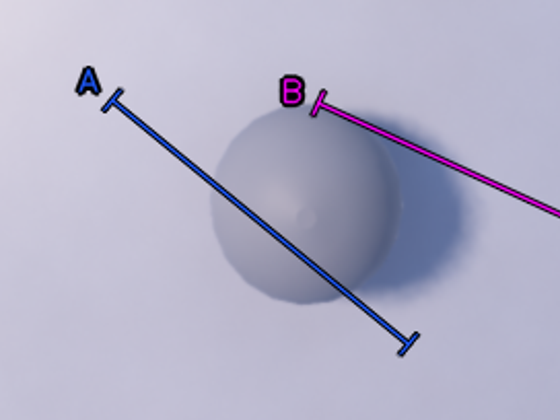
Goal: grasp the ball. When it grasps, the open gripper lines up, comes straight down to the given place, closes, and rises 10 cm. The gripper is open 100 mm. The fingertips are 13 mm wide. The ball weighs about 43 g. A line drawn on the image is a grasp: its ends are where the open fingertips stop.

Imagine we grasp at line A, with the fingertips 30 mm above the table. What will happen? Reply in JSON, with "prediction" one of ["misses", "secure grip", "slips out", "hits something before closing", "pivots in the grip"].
{"prediction": "secure grip"}
